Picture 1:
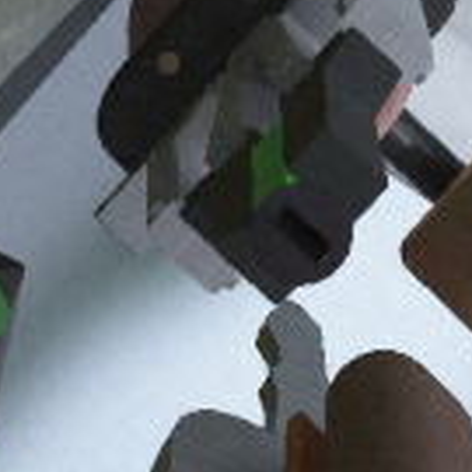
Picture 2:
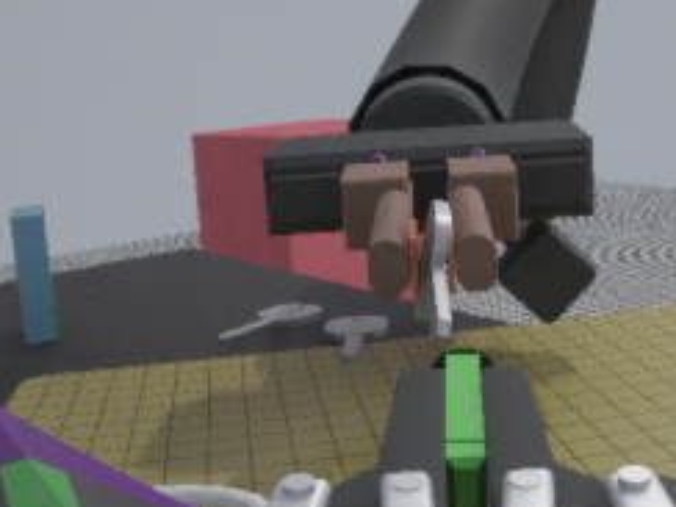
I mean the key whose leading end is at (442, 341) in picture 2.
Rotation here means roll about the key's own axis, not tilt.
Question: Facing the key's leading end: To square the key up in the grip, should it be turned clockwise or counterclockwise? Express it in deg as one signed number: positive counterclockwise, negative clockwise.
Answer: 14.4

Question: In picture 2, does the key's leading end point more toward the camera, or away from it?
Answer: Toward
